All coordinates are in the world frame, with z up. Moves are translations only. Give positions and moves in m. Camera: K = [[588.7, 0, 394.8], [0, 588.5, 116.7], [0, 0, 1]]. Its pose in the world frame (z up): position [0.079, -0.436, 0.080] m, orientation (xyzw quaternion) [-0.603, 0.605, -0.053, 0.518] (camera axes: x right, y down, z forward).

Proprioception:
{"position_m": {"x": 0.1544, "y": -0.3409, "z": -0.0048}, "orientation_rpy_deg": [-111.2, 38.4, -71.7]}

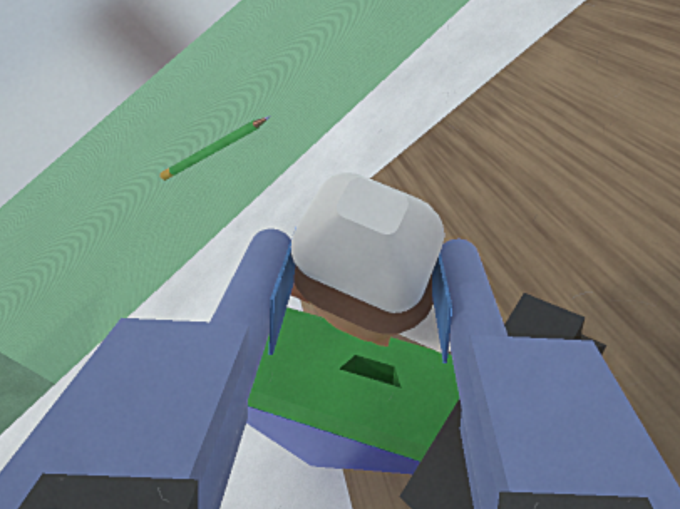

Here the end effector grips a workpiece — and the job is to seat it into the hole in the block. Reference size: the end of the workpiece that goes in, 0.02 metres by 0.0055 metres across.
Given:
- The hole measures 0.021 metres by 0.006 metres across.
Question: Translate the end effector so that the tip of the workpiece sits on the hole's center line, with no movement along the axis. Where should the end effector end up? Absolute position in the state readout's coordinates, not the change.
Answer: {"x": 0.1542, "y": -0.3448, "z": -0.0080}
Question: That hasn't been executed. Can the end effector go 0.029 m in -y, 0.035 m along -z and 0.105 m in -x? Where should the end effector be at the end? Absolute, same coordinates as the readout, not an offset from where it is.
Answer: {"x": 0.0494, "y": -0.3699, "z": -0.0398}
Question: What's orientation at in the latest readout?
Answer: [-111.2, 38.4, -71.7]
